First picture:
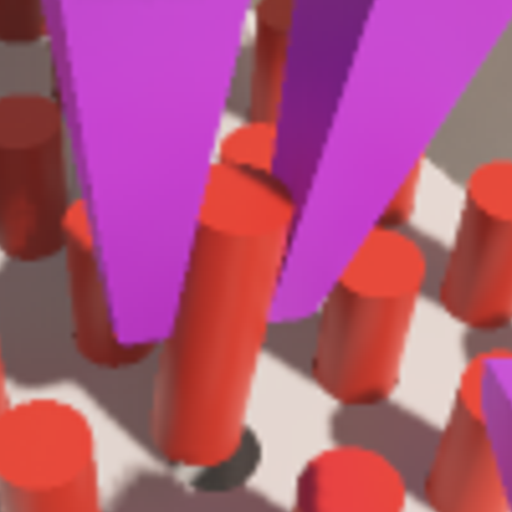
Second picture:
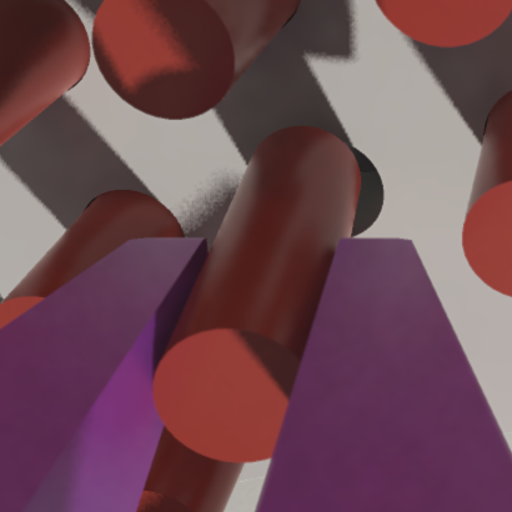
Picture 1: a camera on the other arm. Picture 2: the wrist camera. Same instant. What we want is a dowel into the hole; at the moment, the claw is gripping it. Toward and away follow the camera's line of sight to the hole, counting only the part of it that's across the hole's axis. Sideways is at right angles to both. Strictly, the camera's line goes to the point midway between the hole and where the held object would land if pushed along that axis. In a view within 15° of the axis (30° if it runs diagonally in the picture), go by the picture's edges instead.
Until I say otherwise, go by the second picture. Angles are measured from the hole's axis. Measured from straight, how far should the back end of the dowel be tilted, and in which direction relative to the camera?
5°, away from the camera
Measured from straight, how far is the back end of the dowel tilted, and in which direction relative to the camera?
5°, toward the camera
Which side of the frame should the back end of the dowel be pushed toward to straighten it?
Left
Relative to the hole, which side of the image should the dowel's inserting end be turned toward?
Right
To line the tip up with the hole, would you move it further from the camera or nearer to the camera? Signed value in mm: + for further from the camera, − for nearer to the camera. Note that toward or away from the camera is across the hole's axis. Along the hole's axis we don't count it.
1
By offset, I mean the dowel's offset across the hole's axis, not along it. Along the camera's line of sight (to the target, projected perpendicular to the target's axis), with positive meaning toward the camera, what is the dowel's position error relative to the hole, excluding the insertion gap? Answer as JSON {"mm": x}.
{"mm": 1}
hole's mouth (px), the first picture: (214, 451)
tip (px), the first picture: (195, 430)
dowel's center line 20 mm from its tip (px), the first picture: (217, 311)
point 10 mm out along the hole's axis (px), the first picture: (217, 401)
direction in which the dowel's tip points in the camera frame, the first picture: [-0.15, 0.66, 0.74]
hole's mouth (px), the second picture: (328, 190)
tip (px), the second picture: (304, 178)
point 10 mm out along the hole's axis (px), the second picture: (303, 239)
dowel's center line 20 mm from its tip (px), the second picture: (272, 281)
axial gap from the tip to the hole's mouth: 2 mm
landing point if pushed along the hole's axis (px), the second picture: (309, 168)
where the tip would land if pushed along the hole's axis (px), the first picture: (195, 440)
